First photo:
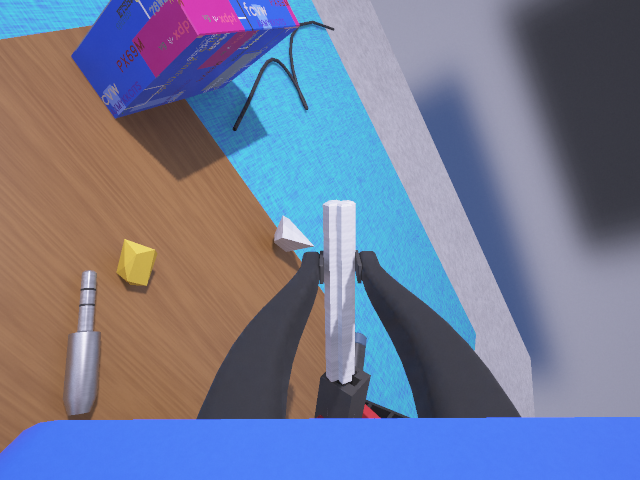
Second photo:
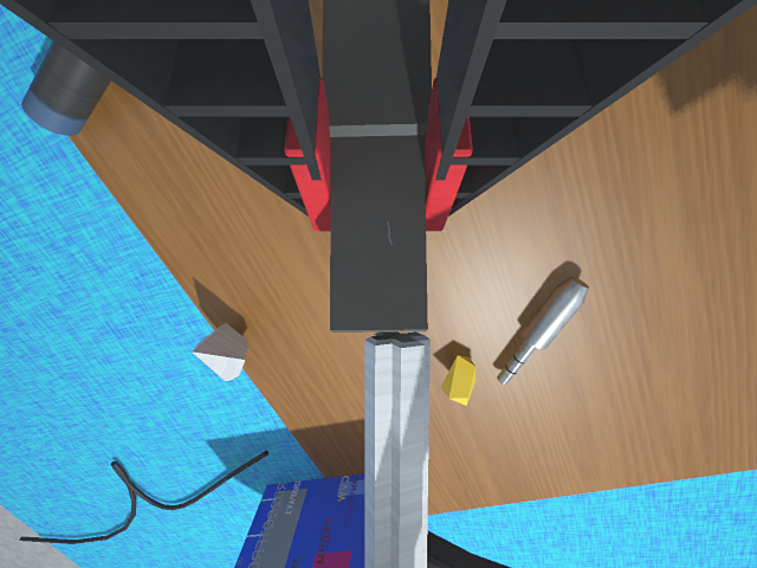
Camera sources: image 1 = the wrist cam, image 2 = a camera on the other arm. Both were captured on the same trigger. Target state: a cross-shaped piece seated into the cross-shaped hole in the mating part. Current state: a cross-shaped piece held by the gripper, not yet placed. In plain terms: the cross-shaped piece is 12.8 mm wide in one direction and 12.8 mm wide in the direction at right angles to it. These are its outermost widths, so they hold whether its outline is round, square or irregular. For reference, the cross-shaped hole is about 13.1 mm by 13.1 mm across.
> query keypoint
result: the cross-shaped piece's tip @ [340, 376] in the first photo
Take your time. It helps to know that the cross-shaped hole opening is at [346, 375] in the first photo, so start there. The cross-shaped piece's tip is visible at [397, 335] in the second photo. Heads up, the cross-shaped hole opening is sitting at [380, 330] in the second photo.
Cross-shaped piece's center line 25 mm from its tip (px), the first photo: [340, 329]
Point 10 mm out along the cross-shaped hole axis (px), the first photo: [349, 359]
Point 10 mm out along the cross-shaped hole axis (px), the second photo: [380, 379]
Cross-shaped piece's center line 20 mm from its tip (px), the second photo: [397, 427]
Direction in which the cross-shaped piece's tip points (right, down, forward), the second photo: [0.00, -1.00, -0.08]
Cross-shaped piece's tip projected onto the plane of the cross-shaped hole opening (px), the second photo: [397, 330]
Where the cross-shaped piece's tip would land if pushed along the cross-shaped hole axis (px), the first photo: [340, 378]

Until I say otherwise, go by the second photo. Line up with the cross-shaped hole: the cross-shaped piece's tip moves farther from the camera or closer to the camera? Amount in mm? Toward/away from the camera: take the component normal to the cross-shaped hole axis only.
1.1 mm closer

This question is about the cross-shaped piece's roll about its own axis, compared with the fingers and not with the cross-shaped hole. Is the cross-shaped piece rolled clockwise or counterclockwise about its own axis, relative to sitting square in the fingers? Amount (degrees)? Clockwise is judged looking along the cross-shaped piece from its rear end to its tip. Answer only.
28.4 deg counterclockwise

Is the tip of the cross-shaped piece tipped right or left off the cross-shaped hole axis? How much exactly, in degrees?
0.9 deg right

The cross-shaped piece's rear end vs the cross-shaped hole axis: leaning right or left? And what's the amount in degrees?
0.9 deg left

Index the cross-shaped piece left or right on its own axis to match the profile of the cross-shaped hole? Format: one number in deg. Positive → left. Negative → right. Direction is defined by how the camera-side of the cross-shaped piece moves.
+26.5

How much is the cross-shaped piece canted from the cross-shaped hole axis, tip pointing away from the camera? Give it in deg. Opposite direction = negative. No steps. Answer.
-10.2

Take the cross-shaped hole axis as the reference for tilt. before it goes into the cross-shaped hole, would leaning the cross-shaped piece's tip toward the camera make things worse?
yes

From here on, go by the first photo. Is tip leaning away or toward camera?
toward
